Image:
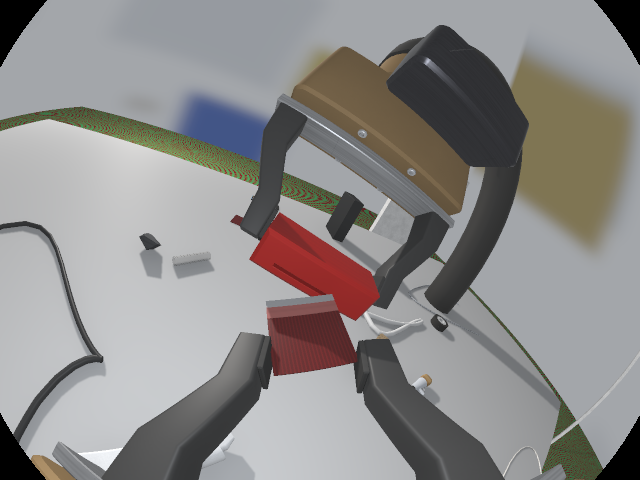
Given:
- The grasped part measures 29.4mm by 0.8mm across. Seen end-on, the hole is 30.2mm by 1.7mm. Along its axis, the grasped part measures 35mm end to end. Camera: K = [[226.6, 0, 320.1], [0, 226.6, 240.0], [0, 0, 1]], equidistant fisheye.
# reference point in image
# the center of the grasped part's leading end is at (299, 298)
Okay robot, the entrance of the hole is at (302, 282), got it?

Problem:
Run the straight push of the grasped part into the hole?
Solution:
Not yet. Tilt the grasped part's rear end 16 degrees left and 6 degrees towards the camera, pivoting on its leading end. Turn it 32 degrees clockwise, as seen from its rear end. Shift the grasped part 5 mm towards the camera. Then guide it straight in.

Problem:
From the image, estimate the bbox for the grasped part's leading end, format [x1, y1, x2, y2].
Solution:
[266, 294, 331, 302]

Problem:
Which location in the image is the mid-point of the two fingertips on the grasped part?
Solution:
(314, 351)

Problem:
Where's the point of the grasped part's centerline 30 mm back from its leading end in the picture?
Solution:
(314, 356)

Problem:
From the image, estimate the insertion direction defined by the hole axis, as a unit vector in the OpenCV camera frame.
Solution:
[0.01, -0.37, 0.93]

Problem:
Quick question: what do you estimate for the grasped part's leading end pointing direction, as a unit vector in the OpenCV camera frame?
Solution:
[-0.24, -0.49, 0.84]

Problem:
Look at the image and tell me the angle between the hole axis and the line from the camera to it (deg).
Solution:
33 degrees

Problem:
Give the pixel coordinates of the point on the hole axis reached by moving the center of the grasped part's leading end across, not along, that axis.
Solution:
(301, 289)

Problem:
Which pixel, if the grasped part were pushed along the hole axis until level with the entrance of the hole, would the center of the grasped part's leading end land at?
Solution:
(300, 291)

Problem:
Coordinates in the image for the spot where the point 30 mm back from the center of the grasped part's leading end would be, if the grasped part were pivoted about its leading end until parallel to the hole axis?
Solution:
(291, 350)

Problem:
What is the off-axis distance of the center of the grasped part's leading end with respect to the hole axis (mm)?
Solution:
5 mm
